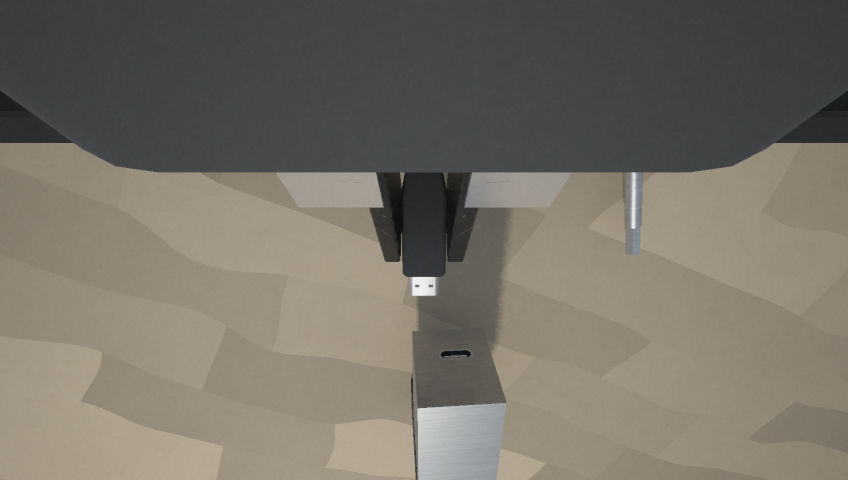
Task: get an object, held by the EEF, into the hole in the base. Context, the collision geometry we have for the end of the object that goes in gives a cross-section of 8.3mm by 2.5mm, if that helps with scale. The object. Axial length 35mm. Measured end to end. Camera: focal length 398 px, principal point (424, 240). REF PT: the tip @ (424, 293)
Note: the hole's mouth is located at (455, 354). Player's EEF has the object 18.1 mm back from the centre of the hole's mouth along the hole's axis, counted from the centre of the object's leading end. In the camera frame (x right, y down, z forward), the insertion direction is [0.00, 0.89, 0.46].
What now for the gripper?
Turn the object 4 degrees anticlockwise, as seen from its tail end. Shift the object 0.94 cm to the right and 0.39 cm toward the viewer. Then guide it straight in.
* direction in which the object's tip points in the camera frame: [0.00, 0.89, 0.46]
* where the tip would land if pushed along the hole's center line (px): (424, 343)
